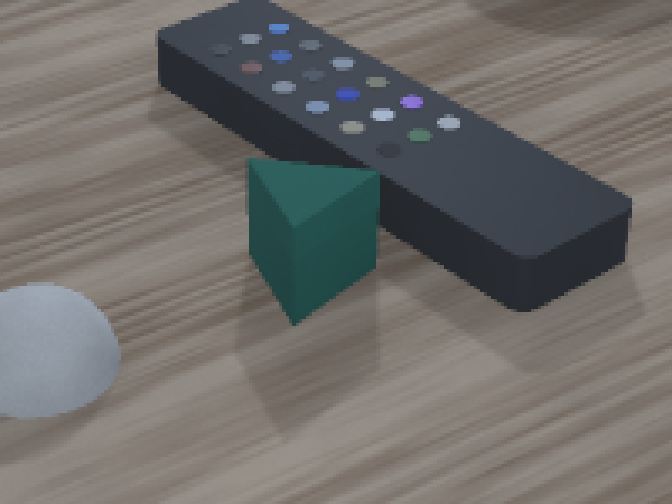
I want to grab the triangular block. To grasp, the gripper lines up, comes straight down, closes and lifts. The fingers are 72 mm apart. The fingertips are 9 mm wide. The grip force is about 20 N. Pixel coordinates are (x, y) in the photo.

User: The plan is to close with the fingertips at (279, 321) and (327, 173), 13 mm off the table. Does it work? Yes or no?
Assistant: Yes
